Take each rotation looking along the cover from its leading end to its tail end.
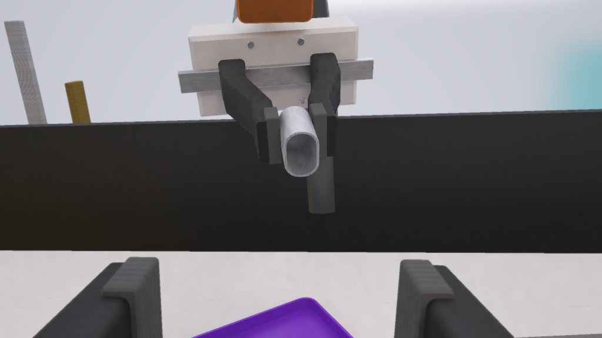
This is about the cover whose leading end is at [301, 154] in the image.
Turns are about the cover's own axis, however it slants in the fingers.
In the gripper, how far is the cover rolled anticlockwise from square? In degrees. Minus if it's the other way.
-1
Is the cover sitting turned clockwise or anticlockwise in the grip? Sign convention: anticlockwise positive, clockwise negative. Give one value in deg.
-1
